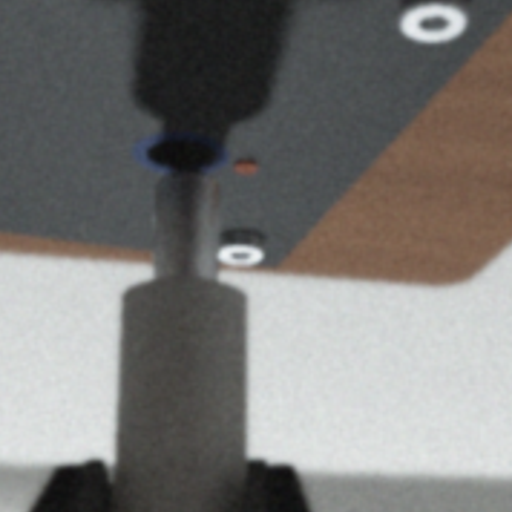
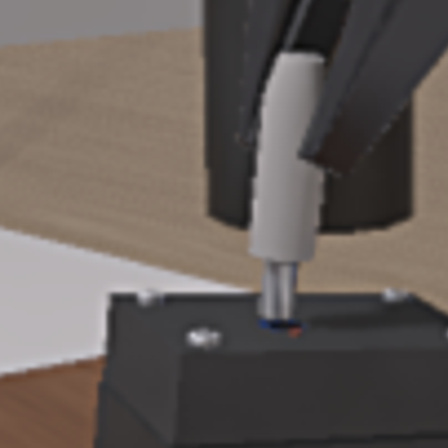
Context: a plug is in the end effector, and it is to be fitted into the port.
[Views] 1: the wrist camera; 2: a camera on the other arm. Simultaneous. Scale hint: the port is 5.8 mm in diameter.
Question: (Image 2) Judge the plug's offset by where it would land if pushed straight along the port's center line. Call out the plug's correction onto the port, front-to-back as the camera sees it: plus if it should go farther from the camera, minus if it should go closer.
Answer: +2 mm
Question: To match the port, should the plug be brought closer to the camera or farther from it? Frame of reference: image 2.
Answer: Farther
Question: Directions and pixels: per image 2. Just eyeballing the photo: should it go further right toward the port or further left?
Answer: It should go further right.
